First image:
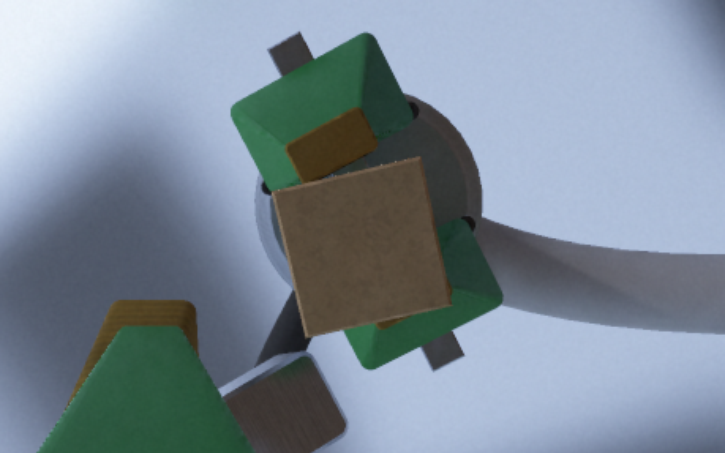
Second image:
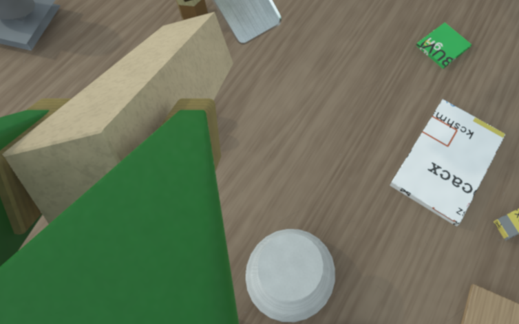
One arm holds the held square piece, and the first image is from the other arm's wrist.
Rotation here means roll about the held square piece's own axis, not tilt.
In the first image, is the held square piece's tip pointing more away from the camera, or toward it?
toward
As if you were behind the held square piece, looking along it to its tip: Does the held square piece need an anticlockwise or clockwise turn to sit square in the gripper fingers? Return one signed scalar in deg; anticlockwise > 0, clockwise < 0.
-15
